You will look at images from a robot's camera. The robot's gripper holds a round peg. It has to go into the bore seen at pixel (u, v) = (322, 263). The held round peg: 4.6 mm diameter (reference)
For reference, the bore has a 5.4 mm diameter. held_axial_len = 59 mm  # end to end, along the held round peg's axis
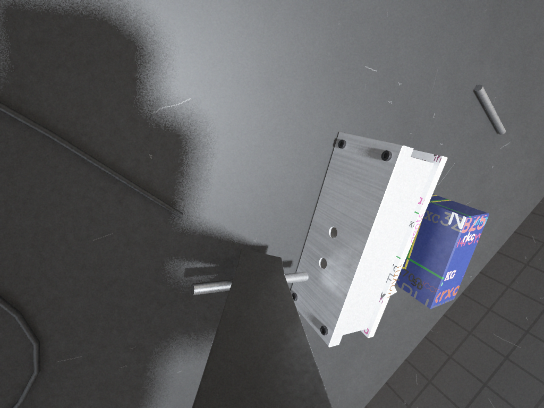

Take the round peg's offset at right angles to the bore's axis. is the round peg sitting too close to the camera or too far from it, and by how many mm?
too far from the camera, 7.6 mm
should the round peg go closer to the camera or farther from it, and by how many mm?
closer to the camera, 7.6 mm
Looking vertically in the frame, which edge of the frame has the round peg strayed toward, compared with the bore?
The bottom edge
